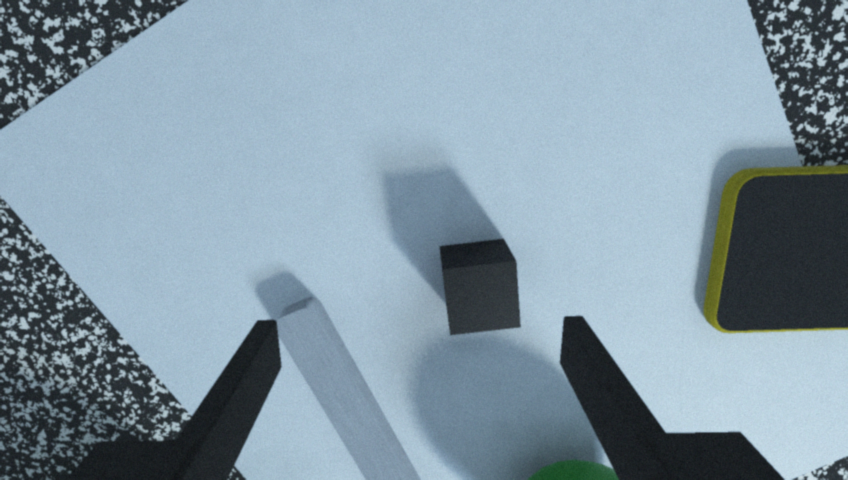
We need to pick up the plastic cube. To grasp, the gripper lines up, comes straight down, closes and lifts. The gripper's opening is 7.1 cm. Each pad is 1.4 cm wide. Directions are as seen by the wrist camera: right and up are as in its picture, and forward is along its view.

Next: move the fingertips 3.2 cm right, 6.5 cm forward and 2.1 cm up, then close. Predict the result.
It's held firmly, and lifts cleanly.
